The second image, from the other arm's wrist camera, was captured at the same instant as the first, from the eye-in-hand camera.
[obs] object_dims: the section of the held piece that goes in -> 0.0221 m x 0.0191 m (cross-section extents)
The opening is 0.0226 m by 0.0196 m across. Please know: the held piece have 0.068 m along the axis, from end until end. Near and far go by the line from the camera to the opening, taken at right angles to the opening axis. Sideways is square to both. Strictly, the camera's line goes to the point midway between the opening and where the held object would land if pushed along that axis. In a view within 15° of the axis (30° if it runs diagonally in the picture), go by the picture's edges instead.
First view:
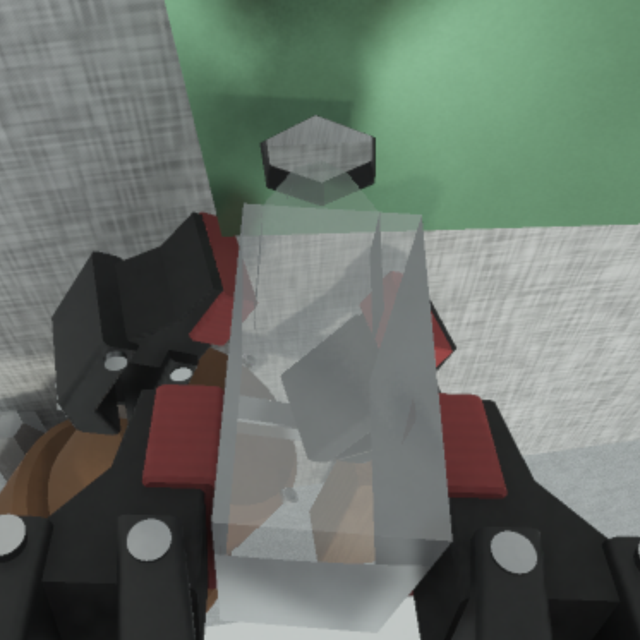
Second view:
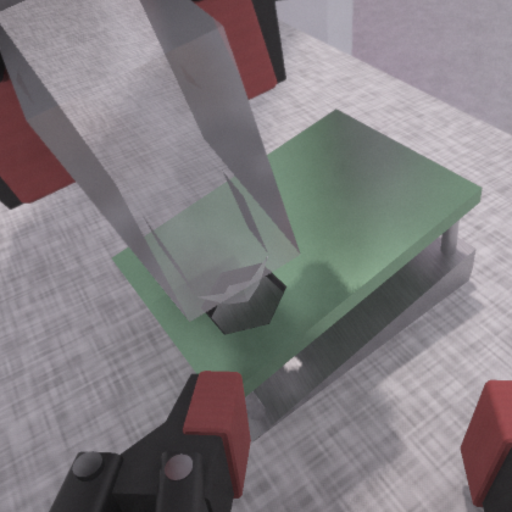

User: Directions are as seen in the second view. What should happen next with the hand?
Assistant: Turn the held piece 8° anticlockwise, as seen from its tail end. Then guide it straight in.
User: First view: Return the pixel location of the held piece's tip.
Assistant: [318, 181]
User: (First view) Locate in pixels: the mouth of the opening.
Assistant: [318, 163]
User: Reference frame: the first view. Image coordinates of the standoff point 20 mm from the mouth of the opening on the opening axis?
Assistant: [318, 250]
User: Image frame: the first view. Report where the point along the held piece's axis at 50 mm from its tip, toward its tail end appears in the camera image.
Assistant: [314, 447]
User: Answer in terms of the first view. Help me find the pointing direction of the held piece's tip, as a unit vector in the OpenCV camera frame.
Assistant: [0.07, -0.79, 0.60]
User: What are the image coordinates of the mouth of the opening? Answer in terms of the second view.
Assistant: [243, 297]
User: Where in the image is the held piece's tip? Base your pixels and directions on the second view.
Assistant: [238, 287]
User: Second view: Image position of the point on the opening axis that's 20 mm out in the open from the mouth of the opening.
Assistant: [217, 248]
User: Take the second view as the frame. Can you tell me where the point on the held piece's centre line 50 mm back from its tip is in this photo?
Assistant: [143, 121]
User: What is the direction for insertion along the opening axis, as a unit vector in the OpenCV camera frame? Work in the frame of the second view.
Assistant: [0.17, 0.57, 0.81]
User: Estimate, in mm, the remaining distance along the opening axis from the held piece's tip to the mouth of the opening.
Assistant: 4.3 mm
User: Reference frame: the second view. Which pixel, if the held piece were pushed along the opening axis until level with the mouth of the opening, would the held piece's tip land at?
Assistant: [243, 297]
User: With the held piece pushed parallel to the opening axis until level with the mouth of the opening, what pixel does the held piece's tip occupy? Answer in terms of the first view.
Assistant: [318, 163]
